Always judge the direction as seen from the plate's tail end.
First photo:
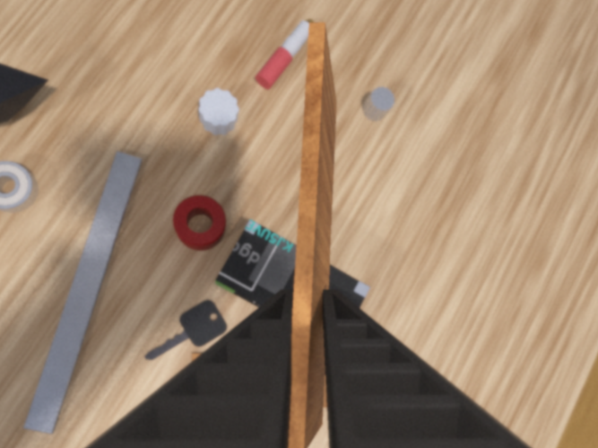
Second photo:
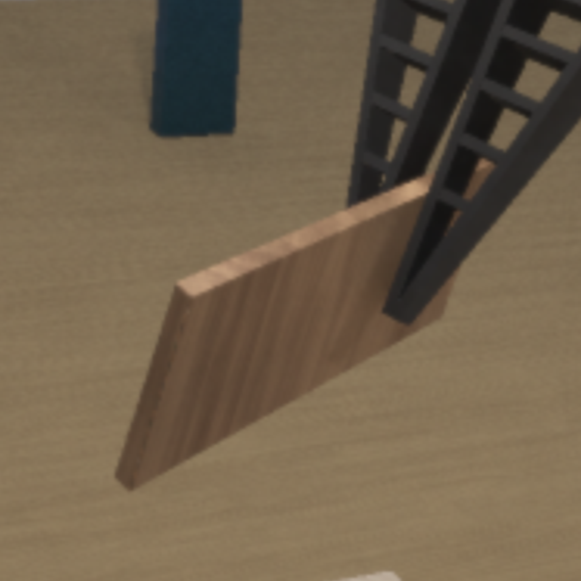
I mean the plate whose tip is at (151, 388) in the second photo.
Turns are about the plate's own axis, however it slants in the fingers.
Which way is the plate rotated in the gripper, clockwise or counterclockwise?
Counterclockwise
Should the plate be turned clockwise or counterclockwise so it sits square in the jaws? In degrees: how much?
Clockwise, 7.4 degrees
